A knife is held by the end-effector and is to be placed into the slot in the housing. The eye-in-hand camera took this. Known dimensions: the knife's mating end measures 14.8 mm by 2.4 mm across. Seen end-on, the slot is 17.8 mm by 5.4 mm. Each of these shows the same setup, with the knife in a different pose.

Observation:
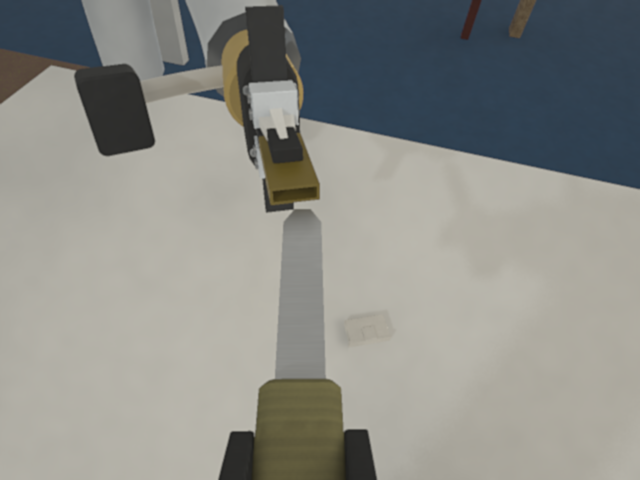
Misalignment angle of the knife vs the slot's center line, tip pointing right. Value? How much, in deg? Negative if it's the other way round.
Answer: 12
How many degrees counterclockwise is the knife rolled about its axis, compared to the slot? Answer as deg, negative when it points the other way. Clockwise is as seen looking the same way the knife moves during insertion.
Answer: 0
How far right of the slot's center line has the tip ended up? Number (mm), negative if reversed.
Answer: 1.1
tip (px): (302, 210)
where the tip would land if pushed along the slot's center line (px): (301, 206)

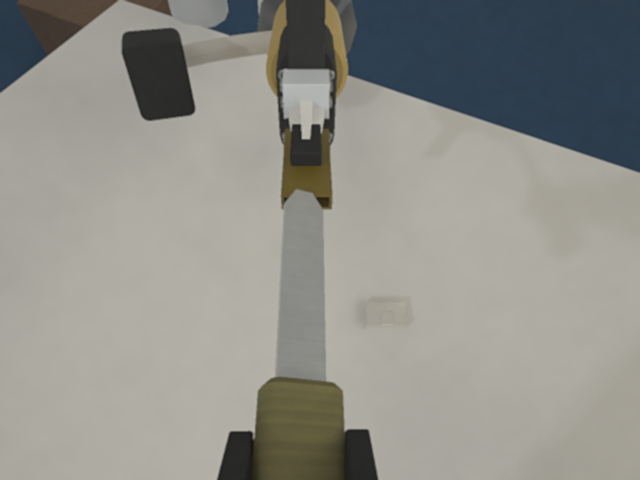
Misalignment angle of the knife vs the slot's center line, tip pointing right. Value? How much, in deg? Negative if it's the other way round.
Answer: 0
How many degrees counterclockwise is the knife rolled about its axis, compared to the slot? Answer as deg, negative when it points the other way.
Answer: -19
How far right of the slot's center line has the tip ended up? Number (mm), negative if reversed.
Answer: -1.2
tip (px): (303, 192)
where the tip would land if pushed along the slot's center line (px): (303, 191)

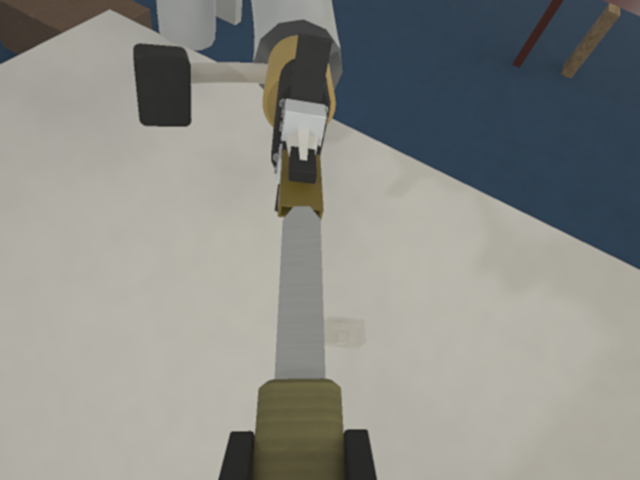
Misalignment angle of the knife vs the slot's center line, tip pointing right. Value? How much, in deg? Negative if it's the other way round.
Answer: 0
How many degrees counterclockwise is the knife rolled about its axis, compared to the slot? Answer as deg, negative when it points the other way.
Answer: 10
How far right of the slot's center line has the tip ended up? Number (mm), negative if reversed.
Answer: 0.6
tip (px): (301, 207)
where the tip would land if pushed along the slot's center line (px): (301, 184)

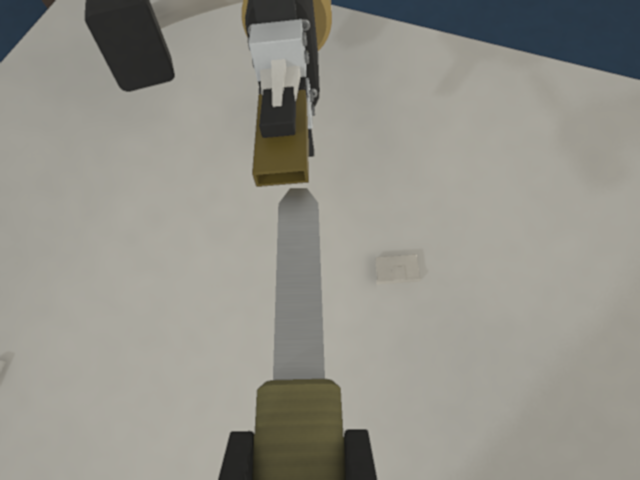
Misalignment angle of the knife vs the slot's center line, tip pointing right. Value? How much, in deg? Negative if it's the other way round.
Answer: 0
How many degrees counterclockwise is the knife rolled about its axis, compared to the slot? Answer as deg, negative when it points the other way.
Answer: -6
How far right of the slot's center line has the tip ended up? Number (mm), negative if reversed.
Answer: 6.6
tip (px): (298, 188)
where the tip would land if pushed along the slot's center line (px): (298, 188)
